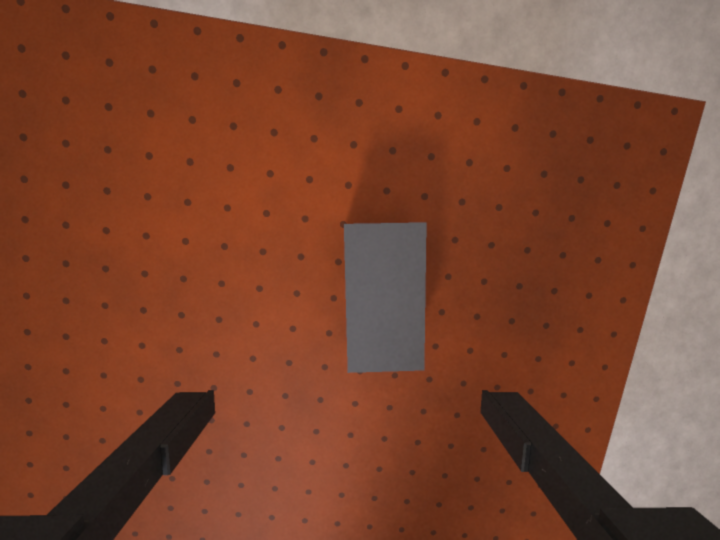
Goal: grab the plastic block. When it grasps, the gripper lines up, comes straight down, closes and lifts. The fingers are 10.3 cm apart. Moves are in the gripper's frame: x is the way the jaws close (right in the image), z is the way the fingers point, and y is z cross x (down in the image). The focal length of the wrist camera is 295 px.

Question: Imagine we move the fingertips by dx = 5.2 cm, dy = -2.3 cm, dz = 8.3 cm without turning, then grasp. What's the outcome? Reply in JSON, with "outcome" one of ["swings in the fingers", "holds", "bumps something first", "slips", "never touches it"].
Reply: {"outcome": "bumps something first"}

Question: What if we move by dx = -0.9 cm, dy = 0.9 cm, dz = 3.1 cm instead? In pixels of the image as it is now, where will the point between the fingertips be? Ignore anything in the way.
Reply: [332, 381]

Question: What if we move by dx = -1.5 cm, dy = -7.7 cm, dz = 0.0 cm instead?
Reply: [309, 196]

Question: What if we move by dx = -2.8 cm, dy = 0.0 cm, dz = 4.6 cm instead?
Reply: [297, 351]

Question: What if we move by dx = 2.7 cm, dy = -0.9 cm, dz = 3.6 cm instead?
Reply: [403, 343]
